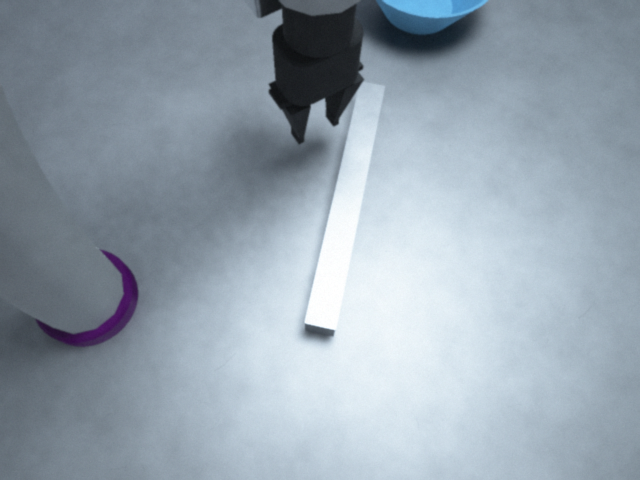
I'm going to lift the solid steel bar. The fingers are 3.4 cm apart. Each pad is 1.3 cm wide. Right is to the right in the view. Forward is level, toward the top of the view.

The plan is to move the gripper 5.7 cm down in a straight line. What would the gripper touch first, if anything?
The table
